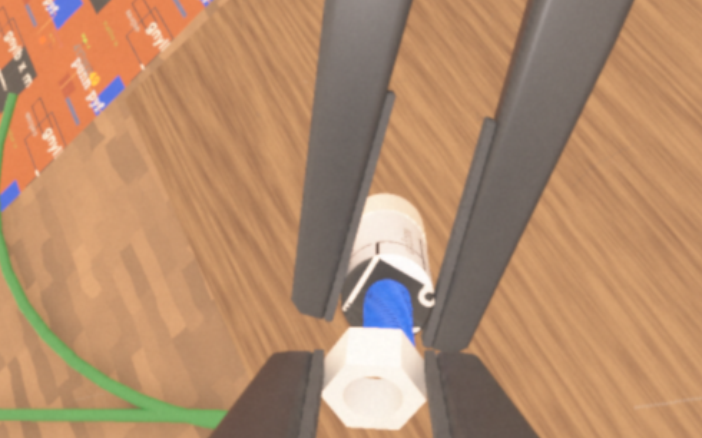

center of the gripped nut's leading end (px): (375, 358)
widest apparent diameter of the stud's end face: 51 px
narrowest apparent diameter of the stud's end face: 48 px
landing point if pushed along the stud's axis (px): (375, 350)
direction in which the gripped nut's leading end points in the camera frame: [0.07, -0.47, 0.88]
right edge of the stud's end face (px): (414, 350)
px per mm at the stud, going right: 6.7
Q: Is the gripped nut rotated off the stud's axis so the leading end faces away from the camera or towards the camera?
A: towards
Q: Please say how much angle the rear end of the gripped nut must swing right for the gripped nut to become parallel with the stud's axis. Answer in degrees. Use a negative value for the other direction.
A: 3
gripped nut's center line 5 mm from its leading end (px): (373, 386)
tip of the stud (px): (389, 351)
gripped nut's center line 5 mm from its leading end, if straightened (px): (375, 376)
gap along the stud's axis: 2.5 mm
